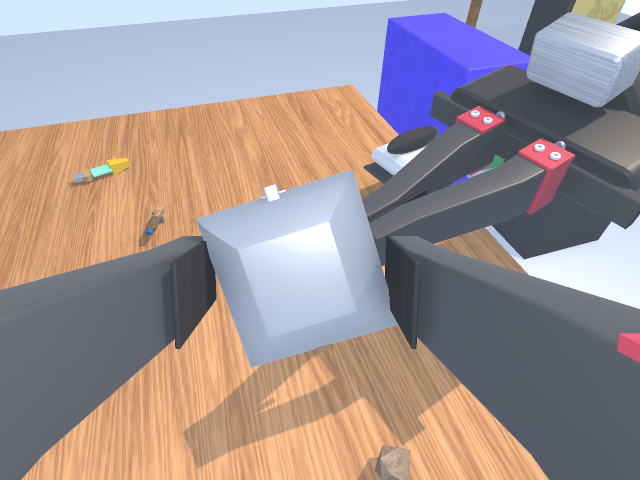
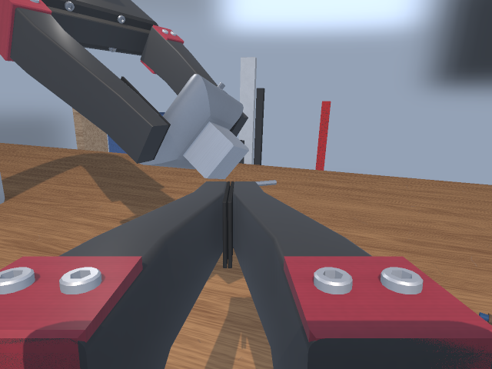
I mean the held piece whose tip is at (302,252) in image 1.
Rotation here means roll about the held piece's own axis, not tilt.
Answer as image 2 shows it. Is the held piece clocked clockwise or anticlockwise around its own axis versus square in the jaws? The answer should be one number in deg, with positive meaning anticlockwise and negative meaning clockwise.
-18

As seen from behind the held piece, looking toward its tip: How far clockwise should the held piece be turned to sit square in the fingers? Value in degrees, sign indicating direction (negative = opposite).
18

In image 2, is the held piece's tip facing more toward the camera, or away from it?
toward
